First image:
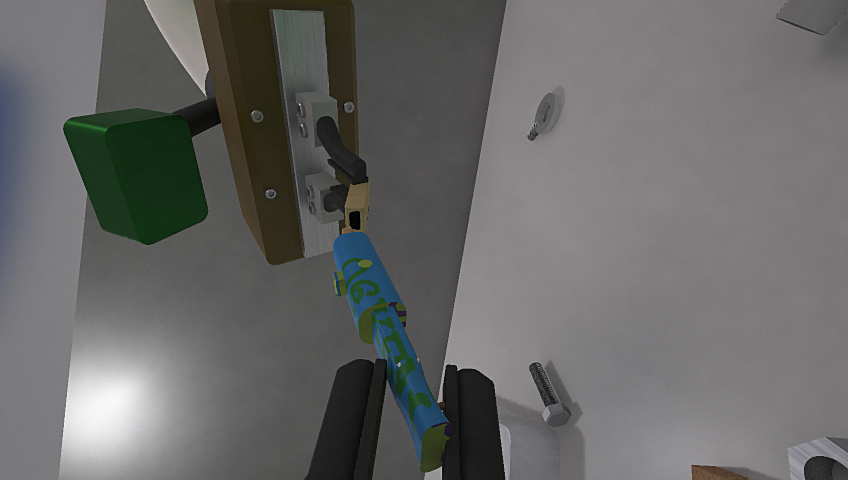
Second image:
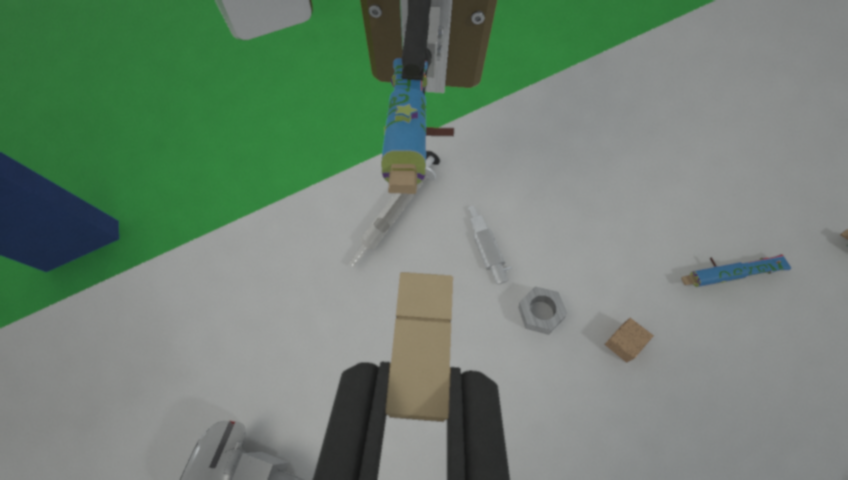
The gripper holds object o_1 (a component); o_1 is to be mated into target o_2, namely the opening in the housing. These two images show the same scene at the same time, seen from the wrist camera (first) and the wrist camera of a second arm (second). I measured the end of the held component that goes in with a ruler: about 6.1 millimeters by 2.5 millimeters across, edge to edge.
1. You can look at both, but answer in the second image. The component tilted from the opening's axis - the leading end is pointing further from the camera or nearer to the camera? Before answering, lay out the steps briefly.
Leading end at (402, 189)
30 mm back along its center line: (407, 115)
If it were straight, that would be at (413, 83)
The difference has a component of 28.1 px further from the camera
At about 3.0 px/mm, that's 28.1 / 3.0 = 9.4 mm
Its tail end leans asin(9.4 / 30) = 18° that way, so its leading end points nearer to the camera
Answer: nearer

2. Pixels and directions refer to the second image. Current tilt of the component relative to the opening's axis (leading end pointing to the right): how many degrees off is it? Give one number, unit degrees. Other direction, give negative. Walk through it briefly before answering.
Leading end at (402, 189)
30 mm back along its center line: (407, 115)
If it were straight, that would be at (413, 83)
The difference has a component of 4.9 px to the left
At about 3.98 px/mm, that's 4.9 / 3.98 = 1.2 mm
Its tail end leans asin(1.2 / 30) = 2° that way, so its leading end points to the right
Answer: 2

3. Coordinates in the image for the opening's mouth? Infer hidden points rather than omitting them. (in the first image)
(354, 220)

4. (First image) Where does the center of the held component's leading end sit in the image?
(346, 236)

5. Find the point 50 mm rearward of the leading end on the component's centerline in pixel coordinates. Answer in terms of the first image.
(407, 382)

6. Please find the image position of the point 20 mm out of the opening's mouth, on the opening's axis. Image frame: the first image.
(347, 257)

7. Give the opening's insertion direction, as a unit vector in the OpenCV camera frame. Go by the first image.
[-0.04, -0.55, 0.83]

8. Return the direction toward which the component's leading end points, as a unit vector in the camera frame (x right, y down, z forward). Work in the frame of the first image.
[-0.35, -0.48, 0.80]

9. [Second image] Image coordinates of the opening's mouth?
(426, 278)

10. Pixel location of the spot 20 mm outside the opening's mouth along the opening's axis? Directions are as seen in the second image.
(432, 187)

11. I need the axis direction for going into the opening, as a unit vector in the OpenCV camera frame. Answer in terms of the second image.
[-0.07, 0.91, -0.42]

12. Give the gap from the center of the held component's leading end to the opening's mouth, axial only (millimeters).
19.1 mm

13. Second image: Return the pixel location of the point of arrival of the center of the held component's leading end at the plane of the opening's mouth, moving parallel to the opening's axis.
(392, 275)

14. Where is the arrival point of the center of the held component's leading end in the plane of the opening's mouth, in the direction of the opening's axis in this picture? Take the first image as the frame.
(354, 203)

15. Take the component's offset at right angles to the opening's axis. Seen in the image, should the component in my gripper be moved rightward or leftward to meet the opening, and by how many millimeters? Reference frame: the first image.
Rightward, 1.3 mm
